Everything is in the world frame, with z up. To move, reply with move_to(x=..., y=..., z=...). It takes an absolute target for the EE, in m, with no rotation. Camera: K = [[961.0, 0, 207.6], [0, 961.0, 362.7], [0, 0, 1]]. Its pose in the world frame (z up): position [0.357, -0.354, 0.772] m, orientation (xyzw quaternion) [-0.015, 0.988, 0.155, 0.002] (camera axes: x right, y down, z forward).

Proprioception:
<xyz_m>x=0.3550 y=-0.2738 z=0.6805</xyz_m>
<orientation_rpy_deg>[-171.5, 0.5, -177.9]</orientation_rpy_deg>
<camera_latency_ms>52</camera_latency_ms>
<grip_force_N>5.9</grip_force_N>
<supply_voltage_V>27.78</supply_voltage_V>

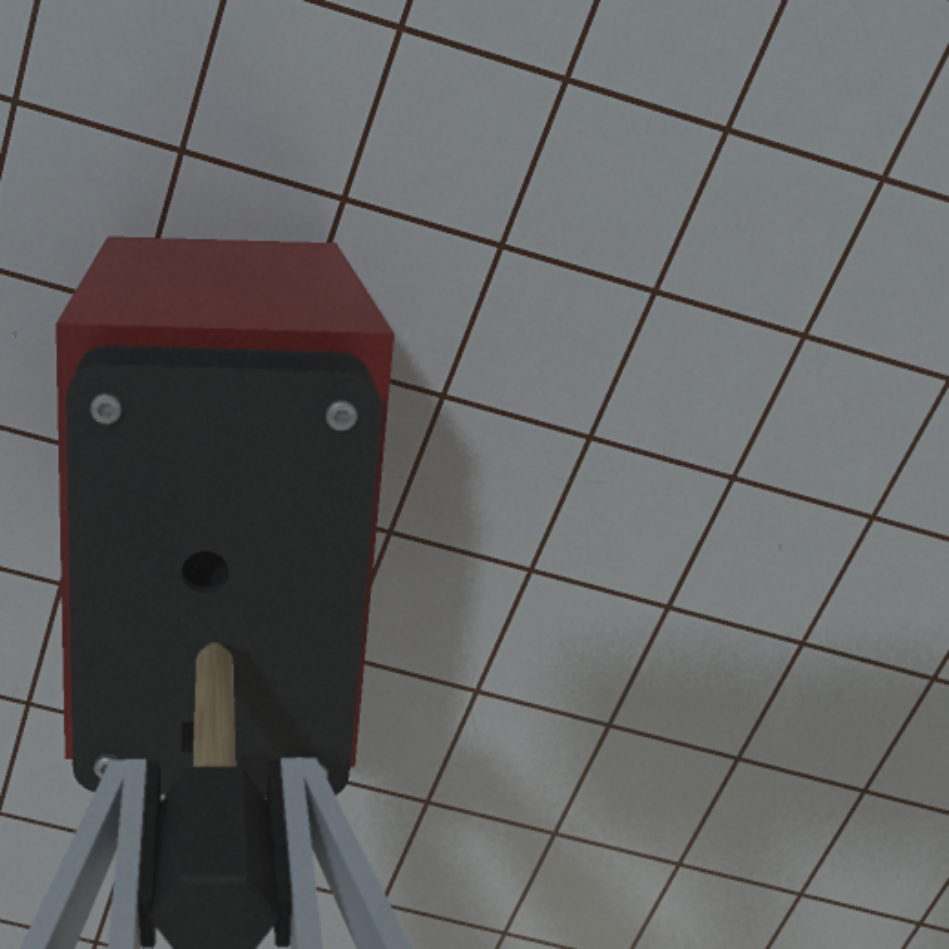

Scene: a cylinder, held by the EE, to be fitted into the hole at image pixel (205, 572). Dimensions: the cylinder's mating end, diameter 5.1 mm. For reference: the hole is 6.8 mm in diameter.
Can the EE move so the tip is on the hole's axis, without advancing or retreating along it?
move_to(x=0.3567, y=-0.2838, z=0.6805)

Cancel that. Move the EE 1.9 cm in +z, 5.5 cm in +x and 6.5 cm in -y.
move_to(x=0.4100, y=-0.3388, z=0.6995)
